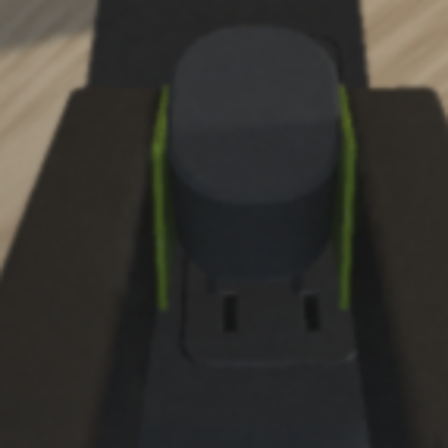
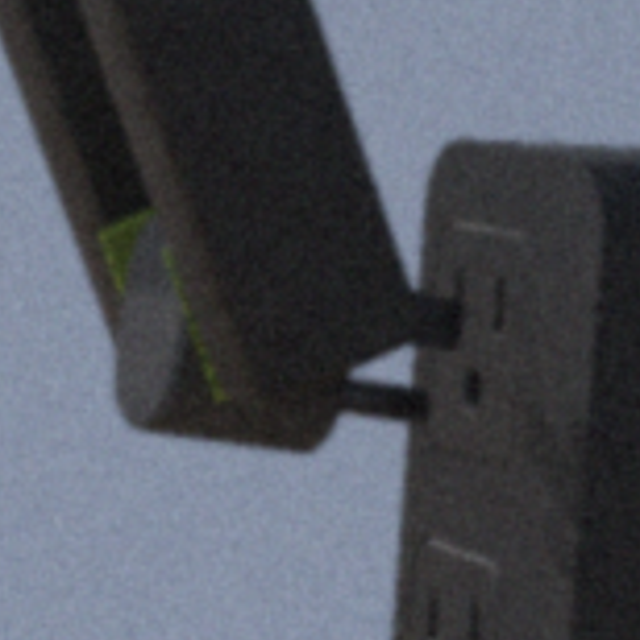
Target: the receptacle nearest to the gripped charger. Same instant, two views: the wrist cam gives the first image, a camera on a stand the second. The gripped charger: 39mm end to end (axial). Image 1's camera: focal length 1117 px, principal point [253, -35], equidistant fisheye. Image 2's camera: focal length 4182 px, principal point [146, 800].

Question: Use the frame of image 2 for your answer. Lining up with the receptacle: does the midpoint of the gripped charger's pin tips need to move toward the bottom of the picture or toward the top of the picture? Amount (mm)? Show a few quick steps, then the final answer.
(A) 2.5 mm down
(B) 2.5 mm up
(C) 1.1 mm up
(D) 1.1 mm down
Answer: Tip at [433, 361], receptacle at [474, 342]
Gap along the axis ≈ 6.7 mm
Pushed straight in, it lands at [481, 362]
Its miss has a component of 20.1 px toward the bottom of the picture
Scale that way ≈ 7.89 px/mm
Offset = 20.1 / 7.89 = 2.5 mm
Final answer: B
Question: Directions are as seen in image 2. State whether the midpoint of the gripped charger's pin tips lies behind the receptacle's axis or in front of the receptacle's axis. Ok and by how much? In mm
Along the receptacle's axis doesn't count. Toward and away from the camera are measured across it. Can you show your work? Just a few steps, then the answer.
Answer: Image 2: tip at [433, 361], receptacle at [474, 342]
Image 1: tip at [253, 248], receptacle at [270, 284]
Let g be the gap along the axis, d the offset away from image 2's camera, and s the offset downward in image 2
s ≈ 2.6 mm
In image 2 it looks 5.1 mm out along the axis: 0.91 g + 0.42 d = 5.1
In image 1 it looks -2.6 mm across the axis (right is positive): 0.99 d - 0.13 s = -2.6
Solving: g = 6.7 mm, d = -2.3 mm
Final answer: 2.3 mm in front
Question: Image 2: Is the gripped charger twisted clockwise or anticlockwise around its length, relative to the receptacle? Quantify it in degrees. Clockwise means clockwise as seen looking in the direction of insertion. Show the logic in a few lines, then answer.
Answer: Across its tip, its midline runs from [421, 425] to [444, 297]
Matched to the receptacle, that would run from [421, 425] to [444, 297]
So it's rolled about 0°
Final answer: 0 degrees
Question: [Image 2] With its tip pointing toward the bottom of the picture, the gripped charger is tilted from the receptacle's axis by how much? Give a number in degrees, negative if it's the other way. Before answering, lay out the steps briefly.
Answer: Tip at [433, 361]
30 mm back along its center line: [214, 327]
If it were straight, that would be at [210, 355]
The difference has a component of 27.9 px toward the top of the picture
At about 8.1 px/mm, that's 27.9 / 8.1 = 3.4 mm
Its rear end leans asin(3.4 / 30) = 7° that way, so its tip points toward the bottom of the picture
Final answer: 7
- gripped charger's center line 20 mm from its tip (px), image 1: [253, 182]
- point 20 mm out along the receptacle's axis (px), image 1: [271, 209]
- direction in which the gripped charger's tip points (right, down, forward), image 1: [0.00, 0.68, 0.74]
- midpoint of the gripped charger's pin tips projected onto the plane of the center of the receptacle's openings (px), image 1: [253, 272]
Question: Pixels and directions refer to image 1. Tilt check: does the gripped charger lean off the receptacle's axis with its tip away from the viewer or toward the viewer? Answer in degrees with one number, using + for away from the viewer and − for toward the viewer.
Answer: 7
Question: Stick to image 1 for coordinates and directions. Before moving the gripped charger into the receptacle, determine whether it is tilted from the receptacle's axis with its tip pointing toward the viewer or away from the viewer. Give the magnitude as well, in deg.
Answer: 7 degrees away
